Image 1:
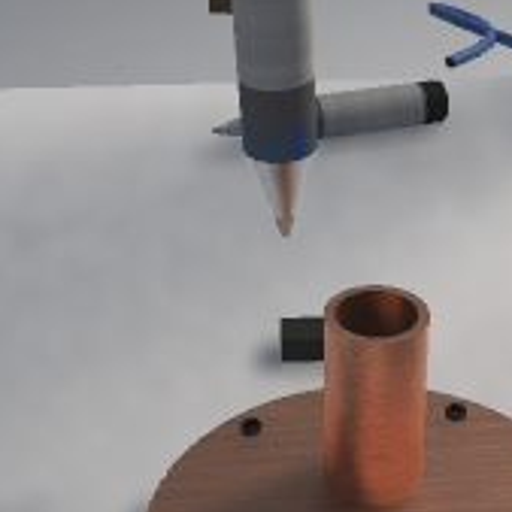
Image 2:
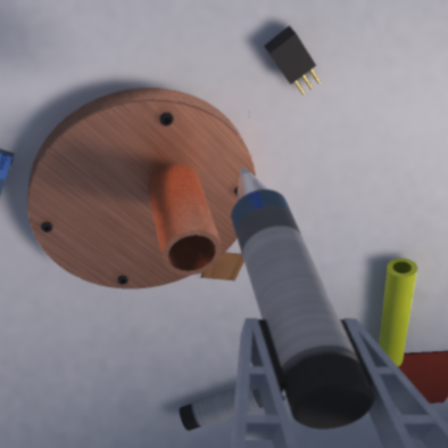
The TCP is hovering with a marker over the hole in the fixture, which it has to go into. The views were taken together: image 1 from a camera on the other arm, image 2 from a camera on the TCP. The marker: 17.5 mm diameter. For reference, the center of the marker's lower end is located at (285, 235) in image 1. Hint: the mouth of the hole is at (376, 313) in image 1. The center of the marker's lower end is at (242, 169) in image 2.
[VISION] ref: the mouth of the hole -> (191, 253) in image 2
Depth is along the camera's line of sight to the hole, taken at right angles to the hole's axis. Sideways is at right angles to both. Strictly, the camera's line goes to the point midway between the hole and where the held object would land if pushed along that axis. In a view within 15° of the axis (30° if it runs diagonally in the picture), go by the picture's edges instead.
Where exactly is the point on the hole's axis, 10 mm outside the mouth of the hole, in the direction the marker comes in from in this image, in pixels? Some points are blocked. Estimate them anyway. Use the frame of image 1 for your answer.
(377, 275)

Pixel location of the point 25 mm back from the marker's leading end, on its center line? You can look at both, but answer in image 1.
(280, 145)

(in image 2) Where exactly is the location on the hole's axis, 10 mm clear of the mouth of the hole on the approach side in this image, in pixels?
(196, 270)

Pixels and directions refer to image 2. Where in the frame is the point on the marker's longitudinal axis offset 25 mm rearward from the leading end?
(259, 212)

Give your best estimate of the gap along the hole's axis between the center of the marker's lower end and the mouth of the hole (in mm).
0.2 mm

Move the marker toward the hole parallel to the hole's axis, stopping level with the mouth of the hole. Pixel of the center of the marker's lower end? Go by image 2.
(242, 169)

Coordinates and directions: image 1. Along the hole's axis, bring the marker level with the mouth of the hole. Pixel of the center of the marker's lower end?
(285, 236)

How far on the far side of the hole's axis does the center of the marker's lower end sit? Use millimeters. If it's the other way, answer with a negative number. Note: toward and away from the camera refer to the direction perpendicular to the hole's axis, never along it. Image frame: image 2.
-29.7

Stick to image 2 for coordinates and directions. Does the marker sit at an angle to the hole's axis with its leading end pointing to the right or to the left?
right

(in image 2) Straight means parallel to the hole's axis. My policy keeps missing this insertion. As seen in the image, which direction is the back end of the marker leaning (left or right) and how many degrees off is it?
Left, 2 degrees

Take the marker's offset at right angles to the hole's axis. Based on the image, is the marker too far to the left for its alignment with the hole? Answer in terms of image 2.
No

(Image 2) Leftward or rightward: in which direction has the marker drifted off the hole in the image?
Rightward

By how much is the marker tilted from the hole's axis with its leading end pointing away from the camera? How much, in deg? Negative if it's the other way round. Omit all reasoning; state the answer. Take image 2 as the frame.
1
